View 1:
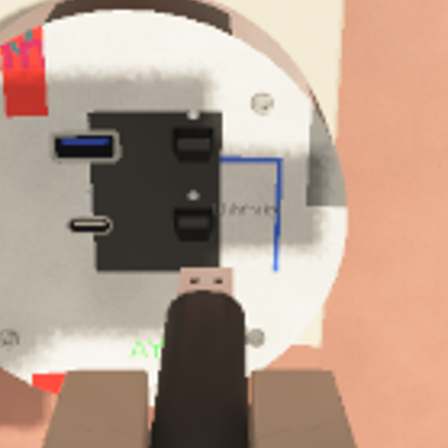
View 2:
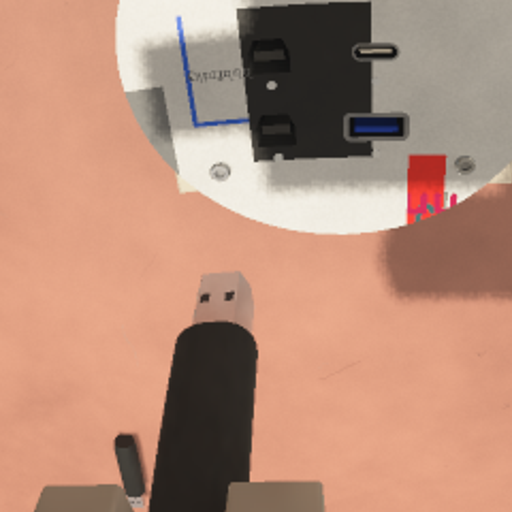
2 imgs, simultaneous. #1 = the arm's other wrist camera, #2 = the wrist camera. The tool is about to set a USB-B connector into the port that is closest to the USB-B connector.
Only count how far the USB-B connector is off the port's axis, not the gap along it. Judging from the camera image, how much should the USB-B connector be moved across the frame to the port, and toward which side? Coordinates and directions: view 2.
2.5 mm toward the right

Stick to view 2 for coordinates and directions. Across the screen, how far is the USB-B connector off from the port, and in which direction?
2.5 mm to the left

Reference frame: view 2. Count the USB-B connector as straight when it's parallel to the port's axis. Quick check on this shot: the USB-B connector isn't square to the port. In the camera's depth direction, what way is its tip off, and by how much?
Toward the camera, 4°

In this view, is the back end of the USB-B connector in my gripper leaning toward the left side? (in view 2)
No
